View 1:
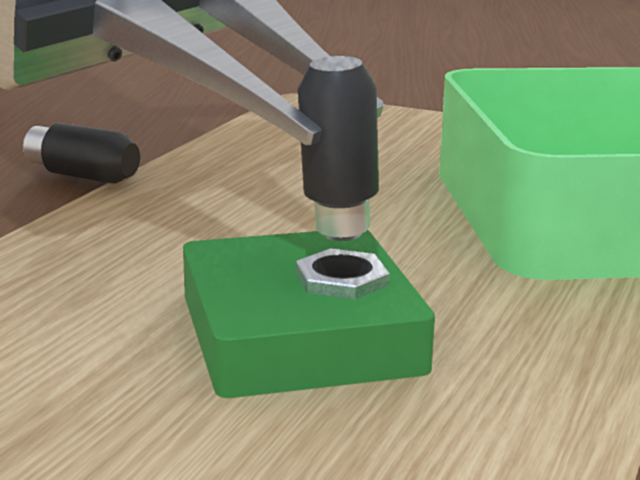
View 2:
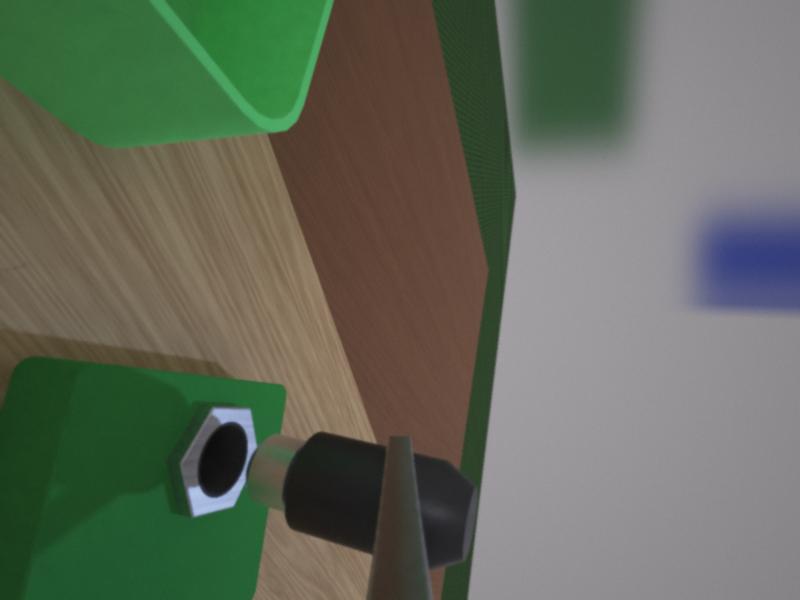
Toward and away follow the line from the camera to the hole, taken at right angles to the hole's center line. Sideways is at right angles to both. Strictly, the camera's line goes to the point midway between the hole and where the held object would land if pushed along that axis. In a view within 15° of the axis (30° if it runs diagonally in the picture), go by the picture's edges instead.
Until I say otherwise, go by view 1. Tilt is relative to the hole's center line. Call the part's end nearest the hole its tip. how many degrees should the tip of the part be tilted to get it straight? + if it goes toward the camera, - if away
+3°
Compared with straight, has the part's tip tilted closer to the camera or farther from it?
Farther from the camera.
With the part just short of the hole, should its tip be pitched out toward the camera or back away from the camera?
Out toward the camera
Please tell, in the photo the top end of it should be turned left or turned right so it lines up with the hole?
right
